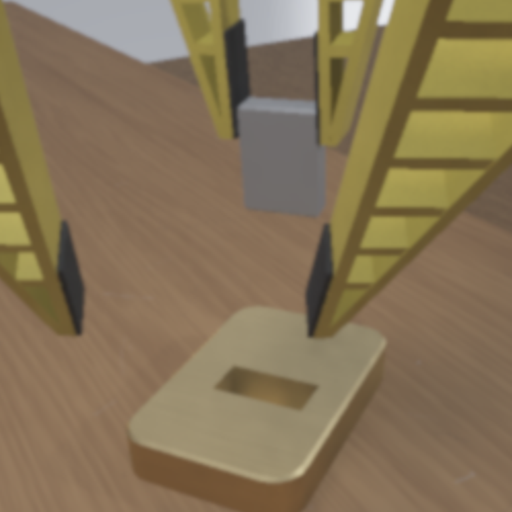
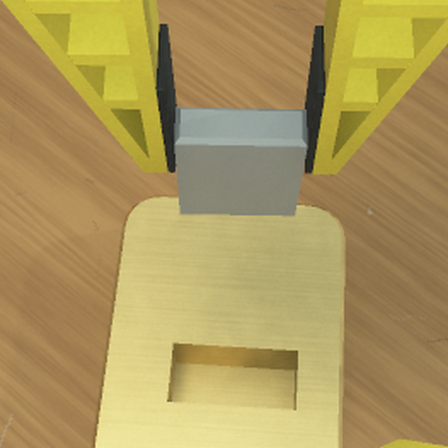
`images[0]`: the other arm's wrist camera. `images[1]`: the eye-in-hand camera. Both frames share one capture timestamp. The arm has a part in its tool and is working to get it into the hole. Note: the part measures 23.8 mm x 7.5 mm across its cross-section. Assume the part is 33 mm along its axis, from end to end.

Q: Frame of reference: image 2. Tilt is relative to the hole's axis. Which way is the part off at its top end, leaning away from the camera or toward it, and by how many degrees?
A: Toward the camera, 6°
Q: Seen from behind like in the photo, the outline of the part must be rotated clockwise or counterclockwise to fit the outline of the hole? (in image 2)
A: clockwise
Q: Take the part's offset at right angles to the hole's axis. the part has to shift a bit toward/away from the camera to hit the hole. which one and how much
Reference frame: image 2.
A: toward, 19 mm
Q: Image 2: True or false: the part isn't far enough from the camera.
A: False
